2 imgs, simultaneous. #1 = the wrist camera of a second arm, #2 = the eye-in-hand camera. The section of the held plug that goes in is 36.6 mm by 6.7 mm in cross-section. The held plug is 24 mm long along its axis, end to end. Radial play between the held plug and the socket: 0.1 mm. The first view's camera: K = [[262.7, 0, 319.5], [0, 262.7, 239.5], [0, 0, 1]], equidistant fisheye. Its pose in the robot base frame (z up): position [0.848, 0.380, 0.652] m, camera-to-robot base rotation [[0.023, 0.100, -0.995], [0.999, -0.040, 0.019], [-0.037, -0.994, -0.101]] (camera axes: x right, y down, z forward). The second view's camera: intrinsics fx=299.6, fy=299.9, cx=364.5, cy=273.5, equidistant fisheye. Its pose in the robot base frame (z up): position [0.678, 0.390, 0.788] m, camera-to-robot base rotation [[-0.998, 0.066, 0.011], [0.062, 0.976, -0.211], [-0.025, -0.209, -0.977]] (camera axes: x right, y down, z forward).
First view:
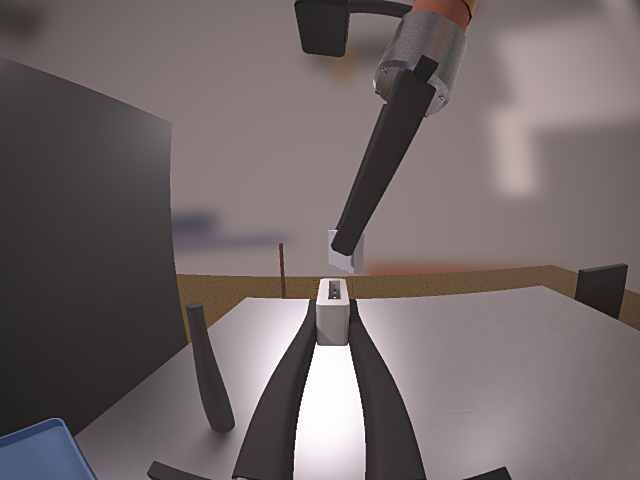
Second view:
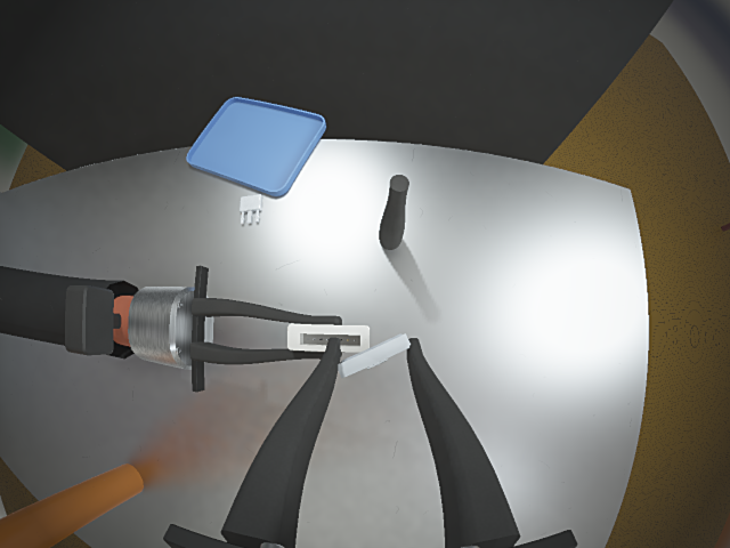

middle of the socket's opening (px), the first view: (334, 289)
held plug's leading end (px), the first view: (344, 268)
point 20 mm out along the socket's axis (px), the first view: (335, 254)
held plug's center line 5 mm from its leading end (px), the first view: (344, 260)
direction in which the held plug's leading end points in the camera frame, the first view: [0.01, 0.99, 0.11]
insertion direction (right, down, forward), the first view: [0.01, 0.99, 0.11]
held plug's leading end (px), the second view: (373, 352)
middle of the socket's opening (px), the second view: (329, 340)
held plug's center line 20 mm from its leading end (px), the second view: (373, 355)
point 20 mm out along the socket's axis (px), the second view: (324, 341)
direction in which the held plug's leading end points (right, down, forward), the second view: [0.03, 0.18, 0.98]
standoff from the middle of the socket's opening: 6.4 mm
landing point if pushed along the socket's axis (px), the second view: (373, 351)
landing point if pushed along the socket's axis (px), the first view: (344, 277)
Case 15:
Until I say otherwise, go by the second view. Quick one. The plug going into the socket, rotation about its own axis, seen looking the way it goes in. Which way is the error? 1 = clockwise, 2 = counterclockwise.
2
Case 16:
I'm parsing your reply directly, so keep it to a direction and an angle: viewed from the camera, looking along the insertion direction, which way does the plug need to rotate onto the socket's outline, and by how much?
clockwise 25.3°
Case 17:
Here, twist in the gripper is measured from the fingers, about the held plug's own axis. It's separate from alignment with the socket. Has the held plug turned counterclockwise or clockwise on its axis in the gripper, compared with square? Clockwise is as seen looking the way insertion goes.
counterclockwise
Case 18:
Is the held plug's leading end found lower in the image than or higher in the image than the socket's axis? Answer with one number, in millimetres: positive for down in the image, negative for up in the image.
6.7
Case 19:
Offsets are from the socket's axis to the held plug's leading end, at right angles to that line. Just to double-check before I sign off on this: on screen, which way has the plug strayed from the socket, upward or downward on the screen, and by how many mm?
Downward, 6.7 mm
